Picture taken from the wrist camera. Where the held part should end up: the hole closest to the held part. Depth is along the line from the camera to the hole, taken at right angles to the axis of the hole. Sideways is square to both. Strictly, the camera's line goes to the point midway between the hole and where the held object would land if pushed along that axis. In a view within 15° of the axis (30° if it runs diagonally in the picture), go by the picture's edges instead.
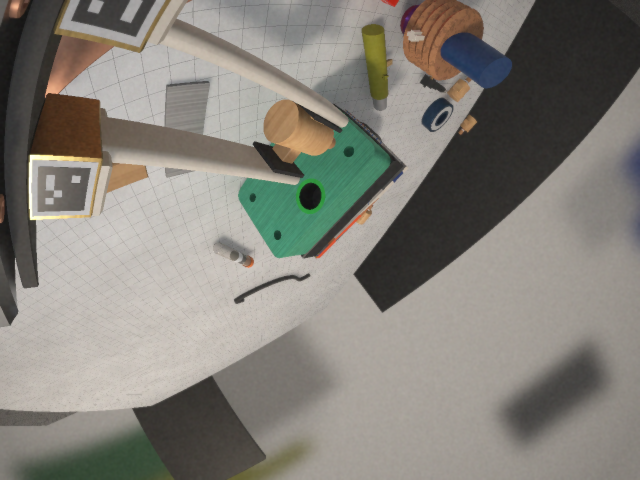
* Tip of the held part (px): (330, 142)
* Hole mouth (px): (348, 151)
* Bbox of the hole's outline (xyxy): [343, 145, 354, 157]
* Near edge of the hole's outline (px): (353, 153)
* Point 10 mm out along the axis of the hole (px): (339, 147)
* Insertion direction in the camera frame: [0.55, -0.06, 0.84]
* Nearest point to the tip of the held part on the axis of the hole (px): (320, 138)
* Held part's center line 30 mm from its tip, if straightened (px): (286, 123)
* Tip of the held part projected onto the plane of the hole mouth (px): (357, 155)
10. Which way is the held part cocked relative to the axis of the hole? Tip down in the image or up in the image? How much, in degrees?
0°
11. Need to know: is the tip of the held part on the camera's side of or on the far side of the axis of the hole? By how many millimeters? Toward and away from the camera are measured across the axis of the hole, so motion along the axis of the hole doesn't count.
Camera's side, 6 mm
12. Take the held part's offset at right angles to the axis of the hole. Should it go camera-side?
No.
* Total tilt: 0°
